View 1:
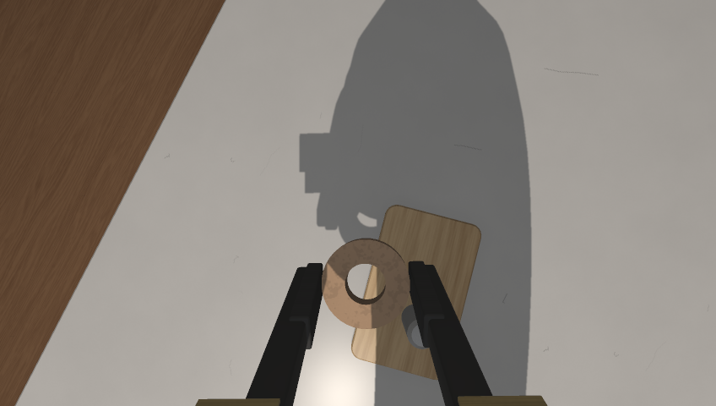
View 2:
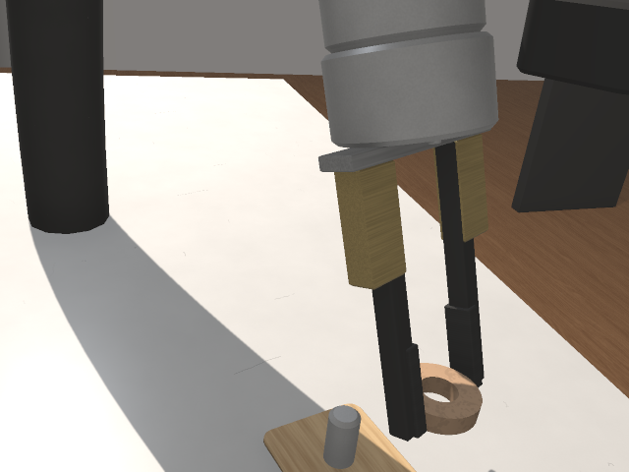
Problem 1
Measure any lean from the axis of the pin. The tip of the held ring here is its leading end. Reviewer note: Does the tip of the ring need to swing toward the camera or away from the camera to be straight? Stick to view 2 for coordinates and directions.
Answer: The tip needs to swing 3° away from the camera.
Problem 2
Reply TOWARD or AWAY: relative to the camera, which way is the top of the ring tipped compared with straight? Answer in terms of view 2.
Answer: AWAY
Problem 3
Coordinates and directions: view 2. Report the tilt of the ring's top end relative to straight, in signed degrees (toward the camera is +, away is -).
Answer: -3°
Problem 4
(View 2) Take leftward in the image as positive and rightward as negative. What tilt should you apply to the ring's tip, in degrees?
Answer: -2°
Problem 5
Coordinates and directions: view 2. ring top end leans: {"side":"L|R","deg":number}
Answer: {"side":"R","deg":2}
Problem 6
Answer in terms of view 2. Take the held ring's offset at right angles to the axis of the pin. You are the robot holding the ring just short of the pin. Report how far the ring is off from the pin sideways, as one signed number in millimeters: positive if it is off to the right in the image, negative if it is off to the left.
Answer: +39.8 mm
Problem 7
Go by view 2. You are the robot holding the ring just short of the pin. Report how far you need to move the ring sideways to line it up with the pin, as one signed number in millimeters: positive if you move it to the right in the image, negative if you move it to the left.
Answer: -39.8 mm
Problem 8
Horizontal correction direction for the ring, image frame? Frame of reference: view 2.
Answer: left
